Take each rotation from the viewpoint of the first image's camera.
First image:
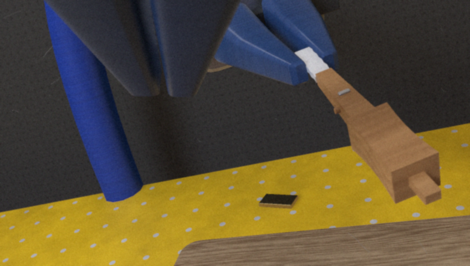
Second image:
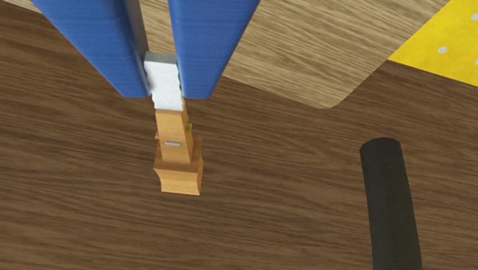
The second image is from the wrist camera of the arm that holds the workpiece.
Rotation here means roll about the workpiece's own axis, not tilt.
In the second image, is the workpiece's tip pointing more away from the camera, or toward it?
Away
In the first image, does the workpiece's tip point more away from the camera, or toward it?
Toward
